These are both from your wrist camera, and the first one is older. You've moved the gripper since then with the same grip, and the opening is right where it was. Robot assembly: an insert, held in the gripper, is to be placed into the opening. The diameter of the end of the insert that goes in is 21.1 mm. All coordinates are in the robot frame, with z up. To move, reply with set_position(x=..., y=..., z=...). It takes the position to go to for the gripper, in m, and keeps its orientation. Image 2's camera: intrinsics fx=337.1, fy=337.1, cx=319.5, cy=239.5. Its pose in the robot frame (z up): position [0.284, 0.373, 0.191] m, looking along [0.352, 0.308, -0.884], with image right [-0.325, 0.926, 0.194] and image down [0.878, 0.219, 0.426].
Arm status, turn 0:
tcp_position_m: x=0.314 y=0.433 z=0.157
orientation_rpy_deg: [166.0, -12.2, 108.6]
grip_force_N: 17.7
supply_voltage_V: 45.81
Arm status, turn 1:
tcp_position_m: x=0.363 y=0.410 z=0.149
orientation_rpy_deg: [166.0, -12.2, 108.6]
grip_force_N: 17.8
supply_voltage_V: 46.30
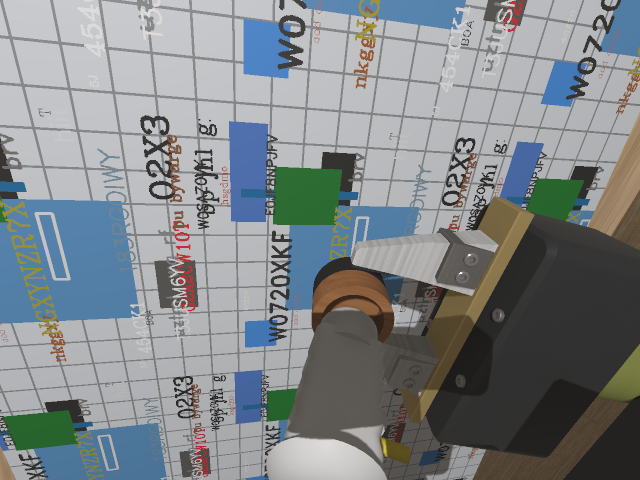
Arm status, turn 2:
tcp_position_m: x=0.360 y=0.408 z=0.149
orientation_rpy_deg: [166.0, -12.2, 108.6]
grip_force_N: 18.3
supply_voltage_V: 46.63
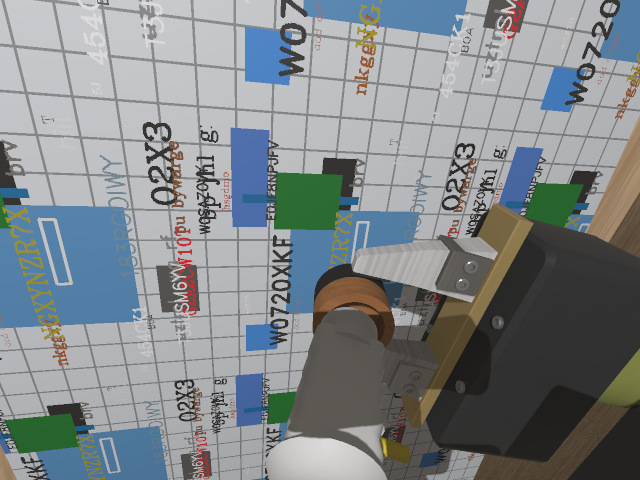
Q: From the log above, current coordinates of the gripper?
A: x=0.360 y=0.408 z=0.149

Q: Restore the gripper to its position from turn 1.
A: set_position(x=0.363, y=0.410, z=0.149)
